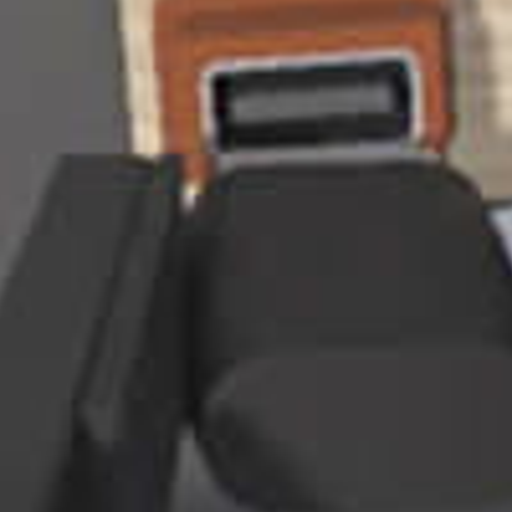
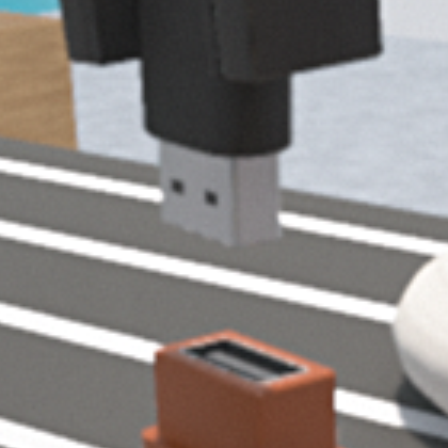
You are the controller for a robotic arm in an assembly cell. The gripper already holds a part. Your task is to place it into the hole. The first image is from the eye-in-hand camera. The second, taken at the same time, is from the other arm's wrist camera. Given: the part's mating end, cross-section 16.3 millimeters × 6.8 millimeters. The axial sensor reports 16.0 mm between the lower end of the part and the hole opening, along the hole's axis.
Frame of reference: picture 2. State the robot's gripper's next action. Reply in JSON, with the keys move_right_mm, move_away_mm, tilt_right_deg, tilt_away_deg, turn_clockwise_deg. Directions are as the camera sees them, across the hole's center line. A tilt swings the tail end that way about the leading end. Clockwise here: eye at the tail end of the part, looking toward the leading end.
{"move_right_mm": 2.0, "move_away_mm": 1.7, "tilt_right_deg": 0, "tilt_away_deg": 0, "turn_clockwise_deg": -3}
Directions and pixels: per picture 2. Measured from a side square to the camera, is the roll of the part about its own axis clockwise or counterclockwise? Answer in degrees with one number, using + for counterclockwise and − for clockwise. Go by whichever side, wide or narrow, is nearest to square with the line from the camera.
32.8
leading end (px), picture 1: (328,192)
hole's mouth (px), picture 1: (312,105)
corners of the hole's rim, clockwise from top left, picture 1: (207,70), (411,54), (416,139), (214,155)
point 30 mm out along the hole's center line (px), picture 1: (337,214)
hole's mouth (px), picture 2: (242,360)
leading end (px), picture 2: (220,229)
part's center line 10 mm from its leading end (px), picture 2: (217,139)
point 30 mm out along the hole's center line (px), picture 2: (233,99)
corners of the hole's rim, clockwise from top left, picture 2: (179,349), (225,338), (308,370), (261,383)
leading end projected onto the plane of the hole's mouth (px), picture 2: (226,364)
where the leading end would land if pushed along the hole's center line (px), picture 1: (316,136)
